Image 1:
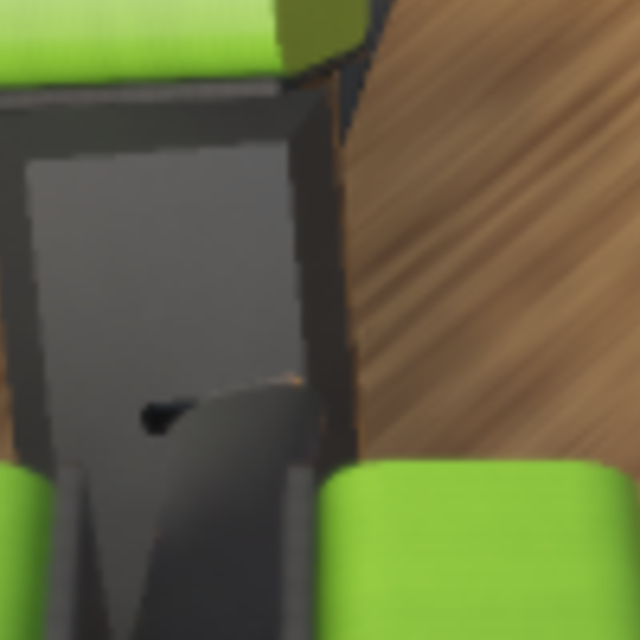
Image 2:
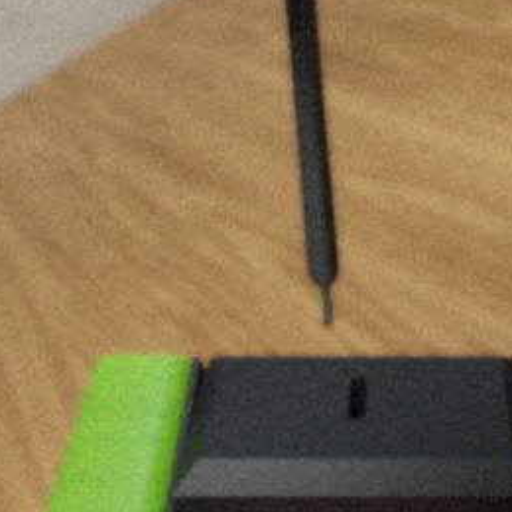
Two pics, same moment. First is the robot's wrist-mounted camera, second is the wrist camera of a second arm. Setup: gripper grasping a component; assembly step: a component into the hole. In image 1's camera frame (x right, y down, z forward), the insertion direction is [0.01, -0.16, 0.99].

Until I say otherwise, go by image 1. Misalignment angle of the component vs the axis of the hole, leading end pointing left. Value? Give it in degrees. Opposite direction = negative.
0
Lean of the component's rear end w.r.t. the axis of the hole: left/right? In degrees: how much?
0°
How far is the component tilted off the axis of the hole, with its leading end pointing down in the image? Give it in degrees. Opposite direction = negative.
0
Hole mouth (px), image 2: (357, 397)
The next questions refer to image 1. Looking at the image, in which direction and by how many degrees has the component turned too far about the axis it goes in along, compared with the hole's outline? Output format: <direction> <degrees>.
counterclockwise 9
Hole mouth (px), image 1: (196, 416)
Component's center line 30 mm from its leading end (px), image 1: (218, 581)
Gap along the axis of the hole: 7.1 mm
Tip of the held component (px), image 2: (327, 313)
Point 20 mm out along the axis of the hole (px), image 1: (164, 526)
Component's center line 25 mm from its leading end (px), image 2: (304, 40)
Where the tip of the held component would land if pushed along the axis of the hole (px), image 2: (332, 371)
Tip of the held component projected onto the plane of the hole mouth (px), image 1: (260, 359)
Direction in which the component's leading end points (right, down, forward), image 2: [0.00, 0.78, 0.62]
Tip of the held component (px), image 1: (253, 391)
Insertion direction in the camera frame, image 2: [0.00, 0.78, 0.63]
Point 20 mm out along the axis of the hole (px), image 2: (345, 212)
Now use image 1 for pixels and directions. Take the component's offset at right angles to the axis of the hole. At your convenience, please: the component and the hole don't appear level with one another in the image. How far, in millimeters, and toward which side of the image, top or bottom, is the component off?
Toward the top, 2.8 mm
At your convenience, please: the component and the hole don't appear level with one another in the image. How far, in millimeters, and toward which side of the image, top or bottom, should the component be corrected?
Toward the bottom, 2.8 mm
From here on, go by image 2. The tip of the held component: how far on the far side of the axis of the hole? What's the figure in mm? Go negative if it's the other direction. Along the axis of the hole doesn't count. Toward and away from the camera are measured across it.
3.6
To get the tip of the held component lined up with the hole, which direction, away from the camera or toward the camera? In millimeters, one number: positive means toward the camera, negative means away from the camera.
3.6
